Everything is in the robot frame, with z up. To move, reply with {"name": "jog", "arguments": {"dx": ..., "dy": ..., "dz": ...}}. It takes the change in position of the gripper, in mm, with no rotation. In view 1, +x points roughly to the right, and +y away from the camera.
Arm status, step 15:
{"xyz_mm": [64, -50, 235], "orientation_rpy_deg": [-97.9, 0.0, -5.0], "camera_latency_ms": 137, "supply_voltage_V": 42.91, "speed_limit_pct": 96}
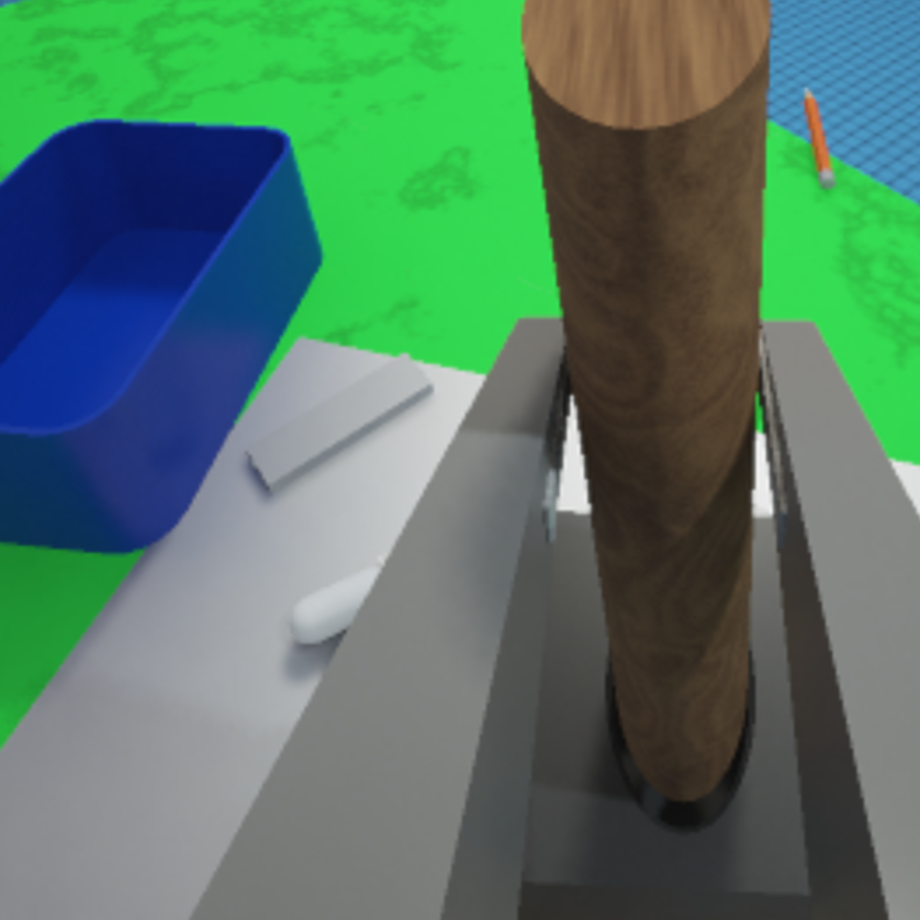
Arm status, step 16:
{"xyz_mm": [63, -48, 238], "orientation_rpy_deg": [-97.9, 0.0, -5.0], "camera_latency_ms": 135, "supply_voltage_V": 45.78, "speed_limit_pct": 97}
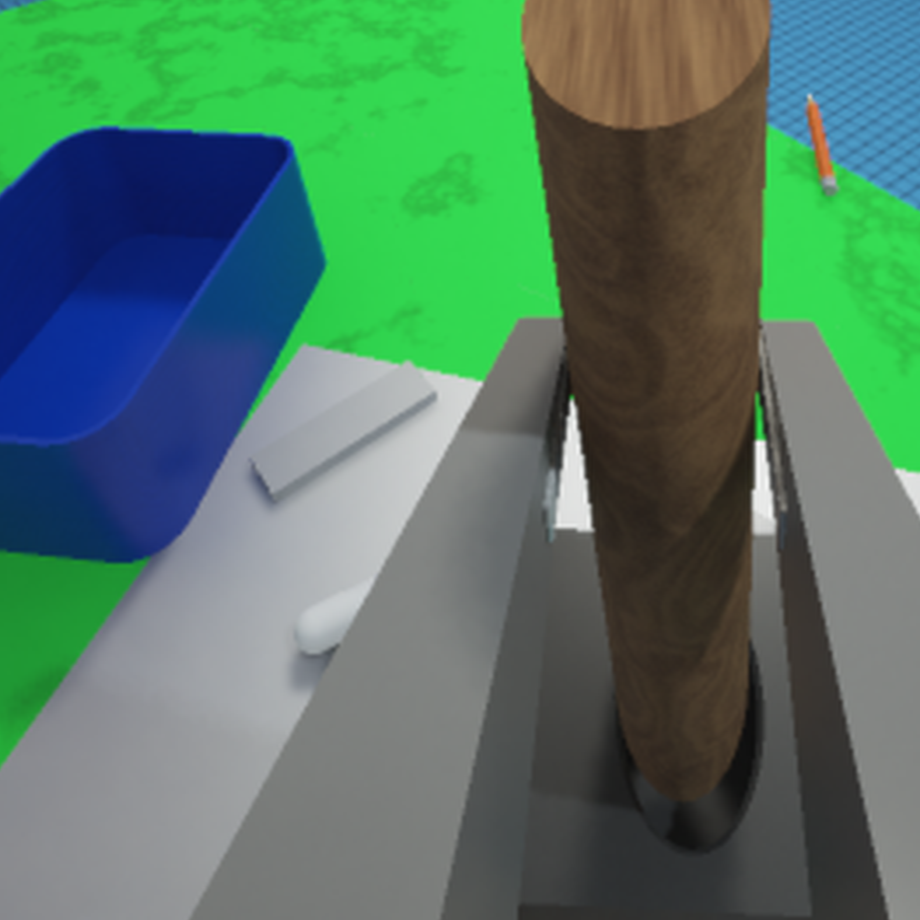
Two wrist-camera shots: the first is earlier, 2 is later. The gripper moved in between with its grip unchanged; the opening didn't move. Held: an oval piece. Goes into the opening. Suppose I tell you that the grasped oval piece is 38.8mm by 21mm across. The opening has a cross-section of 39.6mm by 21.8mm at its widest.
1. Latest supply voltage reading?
45.78 V
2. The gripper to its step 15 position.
{"name": "jog", "arguments": {"dx": 1, "dy": -2, "dz": -3}}
